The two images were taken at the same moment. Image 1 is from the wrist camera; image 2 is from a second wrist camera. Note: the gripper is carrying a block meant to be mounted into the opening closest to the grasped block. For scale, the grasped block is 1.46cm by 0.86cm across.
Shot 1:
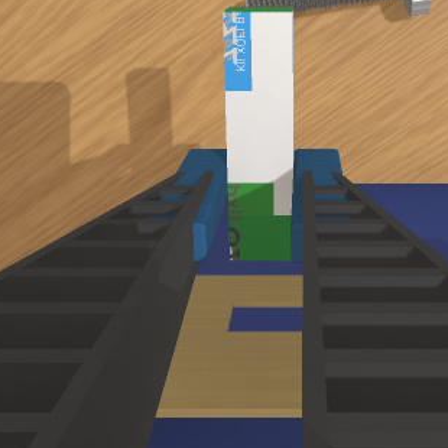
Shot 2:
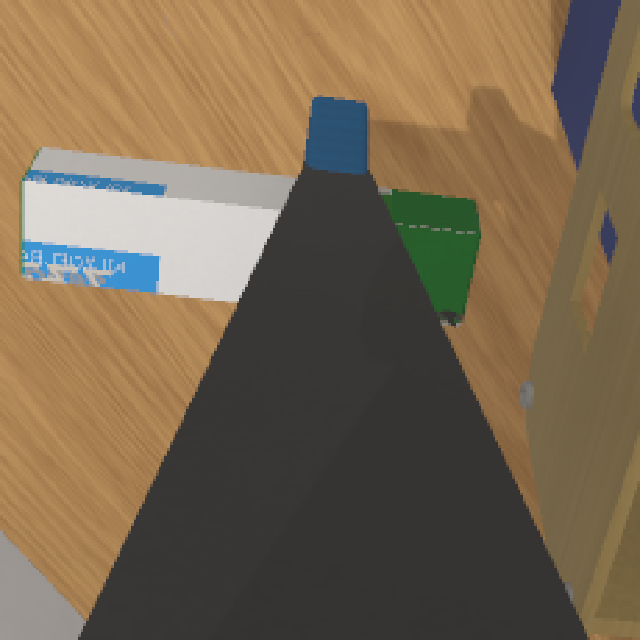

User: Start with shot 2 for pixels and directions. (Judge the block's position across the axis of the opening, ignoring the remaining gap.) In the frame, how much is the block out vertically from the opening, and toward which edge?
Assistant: 1 mm, toward the bottom edge
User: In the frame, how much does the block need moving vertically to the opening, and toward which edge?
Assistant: 1 mm, toward the top edge
